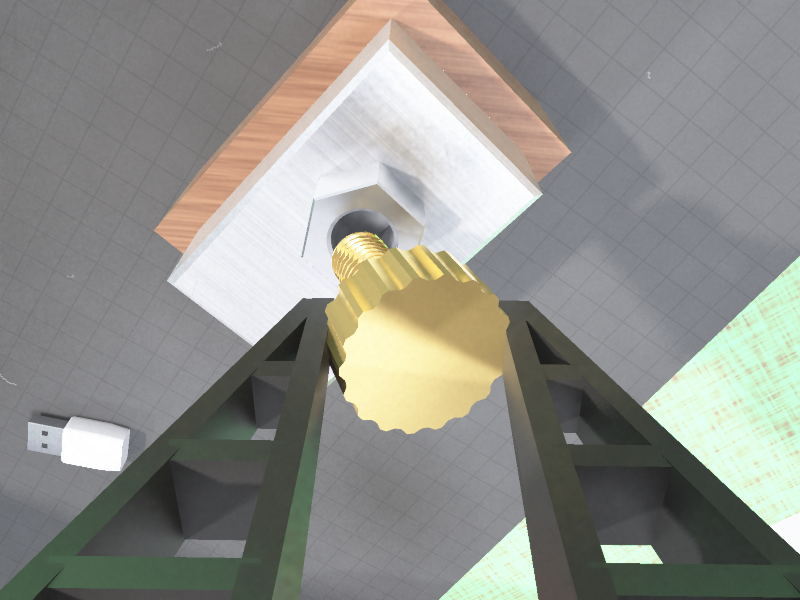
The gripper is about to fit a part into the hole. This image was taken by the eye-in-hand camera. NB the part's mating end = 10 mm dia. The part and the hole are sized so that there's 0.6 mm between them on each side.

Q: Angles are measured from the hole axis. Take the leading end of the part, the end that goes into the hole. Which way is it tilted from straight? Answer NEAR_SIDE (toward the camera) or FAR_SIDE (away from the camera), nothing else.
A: FAR_SIDE

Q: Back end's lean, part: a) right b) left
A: a

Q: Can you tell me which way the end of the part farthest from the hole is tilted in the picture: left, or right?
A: Right

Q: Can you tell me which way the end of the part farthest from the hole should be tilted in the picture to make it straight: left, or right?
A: Left
